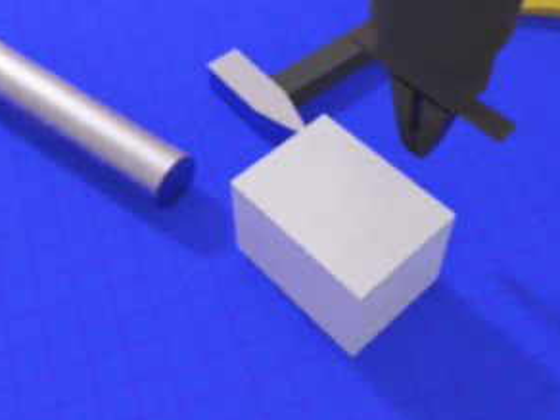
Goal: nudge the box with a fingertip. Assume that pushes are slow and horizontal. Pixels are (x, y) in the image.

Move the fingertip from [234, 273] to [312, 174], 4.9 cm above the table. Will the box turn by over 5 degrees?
Yes
